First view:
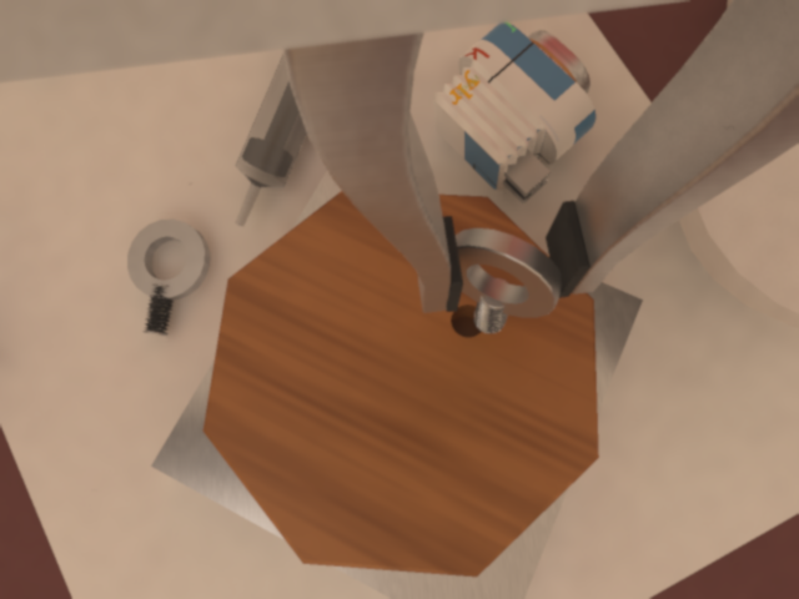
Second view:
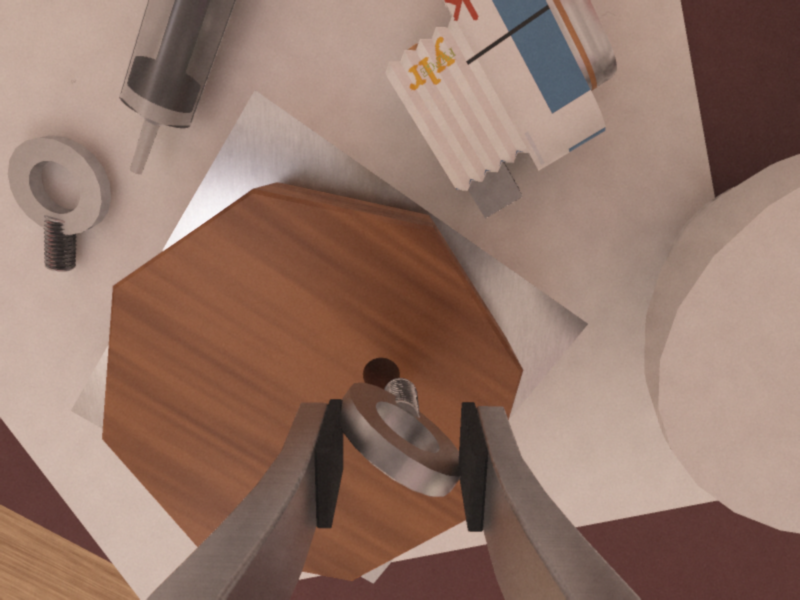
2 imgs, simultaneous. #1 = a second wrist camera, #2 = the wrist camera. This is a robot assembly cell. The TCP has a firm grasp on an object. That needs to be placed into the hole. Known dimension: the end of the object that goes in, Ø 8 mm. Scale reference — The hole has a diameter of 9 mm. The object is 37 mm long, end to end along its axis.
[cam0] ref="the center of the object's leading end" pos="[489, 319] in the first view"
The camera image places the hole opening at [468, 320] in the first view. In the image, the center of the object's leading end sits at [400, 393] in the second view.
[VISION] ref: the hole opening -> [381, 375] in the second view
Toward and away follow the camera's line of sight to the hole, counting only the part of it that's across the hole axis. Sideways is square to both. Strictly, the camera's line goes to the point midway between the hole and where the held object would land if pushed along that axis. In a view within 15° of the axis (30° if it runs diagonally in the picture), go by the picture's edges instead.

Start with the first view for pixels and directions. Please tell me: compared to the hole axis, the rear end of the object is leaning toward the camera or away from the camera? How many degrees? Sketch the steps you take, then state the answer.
Tip at [489, 319]
30 mm back along its center line: [504, 263]
If it were straight, that would be at [506, 279]
The difference has a component of 15.1 px away from the camera
At about 4.49 px/mm, that's 15.1 / 4.49 = 3.4 mm
Its rear end leans asin(3.4 / 30) = 7° that way, so its tip points toward the camera
=> 7 deg away

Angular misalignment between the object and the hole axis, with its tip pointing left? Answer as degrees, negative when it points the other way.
-3

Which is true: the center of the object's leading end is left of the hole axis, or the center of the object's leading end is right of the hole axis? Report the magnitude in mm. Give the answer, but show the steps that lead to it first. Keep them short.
Tip at [489, 319], hole at [468, 320]
Gap along the axis ≈ 5.9 mm
Pushed straight in, it lands at [487, 326]
Its miss has a component of 19.6 px right
Scale that way ≈ 3.86 px/mm
Offset = 19.6 / 3.86 = 5.1 mm
=> 5.1 mm right
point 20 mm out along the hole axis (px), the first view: [475, 297]
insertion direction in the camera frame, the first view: [0.02, 0.31, 0.95]
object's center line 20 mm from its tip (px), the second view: [400, 427]
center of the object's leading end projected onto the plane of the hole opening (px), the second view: [400, 383]

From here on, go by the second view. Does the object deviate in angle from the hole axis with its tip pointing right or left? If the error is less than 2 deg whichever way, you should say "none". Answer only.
none
